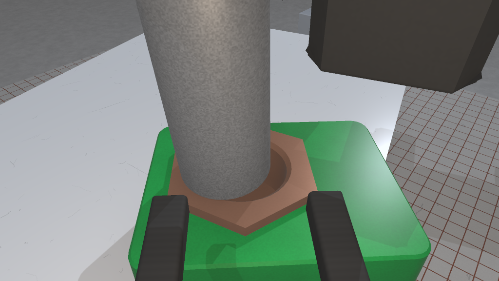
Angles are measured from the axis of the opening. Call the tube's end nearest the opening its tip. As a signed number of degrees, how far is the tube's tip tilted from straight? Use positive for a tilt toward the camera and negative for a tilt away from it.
-6°
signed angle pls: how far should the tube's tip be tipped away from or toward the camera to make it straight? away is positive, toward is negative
-6°
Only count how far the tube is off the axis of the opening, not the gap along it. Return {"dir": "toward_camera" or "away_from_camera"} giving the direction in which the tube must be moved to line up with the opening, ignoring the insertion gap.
{"dir": "away_from_camera"}
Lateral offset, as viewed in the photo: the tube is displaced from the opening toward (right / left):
Left
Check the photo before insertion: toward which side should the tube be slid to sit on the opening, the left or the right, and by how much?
The right, 7 mm
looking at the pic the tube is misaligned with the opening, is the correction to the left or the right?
to the right
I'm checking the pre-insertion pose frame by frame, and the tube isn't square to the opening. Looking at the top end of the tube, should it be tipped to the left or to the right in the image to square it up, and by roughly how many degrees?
To the right, about 3°
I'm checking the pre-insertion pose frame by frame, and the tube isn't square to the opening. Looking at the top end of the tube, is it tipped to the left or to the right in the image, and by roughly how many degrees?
To the left, about 3°
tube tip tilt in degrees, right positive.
3
